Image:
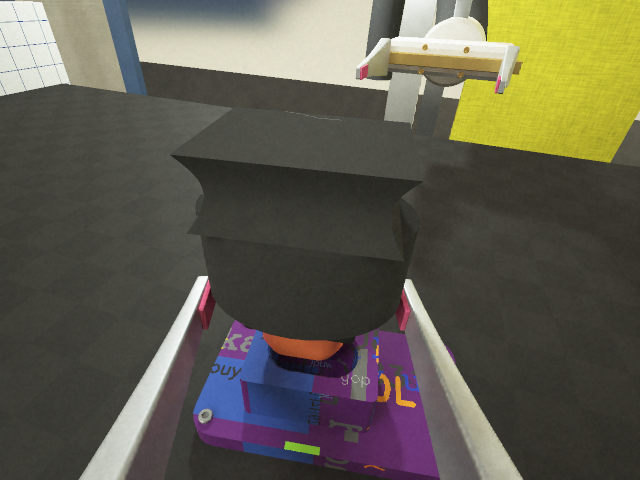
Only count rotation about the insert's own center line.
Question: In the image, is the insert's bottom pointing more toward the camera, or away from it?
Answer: Away
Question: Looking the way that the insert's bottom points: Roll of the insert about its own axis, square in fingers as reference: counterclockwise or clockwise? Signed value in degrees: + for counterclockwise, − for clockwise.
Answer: -10
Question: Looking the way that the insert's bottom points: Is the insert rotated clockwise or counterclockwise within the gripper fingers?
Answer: Clockwise
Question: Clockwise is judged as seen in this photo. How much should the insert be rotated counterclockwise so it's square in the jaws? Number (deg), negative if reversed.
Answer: 10
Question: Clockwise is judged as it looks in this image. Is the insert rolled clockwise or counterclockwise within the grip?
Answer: Clockwise
